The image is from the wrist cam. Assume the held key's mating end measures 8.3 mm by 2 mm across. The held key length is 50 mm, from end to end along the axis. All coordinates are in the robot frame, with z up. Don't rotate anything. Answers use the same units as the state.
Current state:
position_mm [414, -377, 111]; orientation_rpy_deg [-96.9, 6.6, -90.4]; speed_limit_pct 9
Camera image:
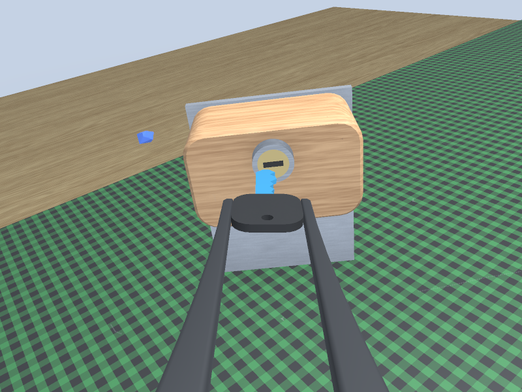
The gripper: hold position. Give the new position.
[414, -377, 111]
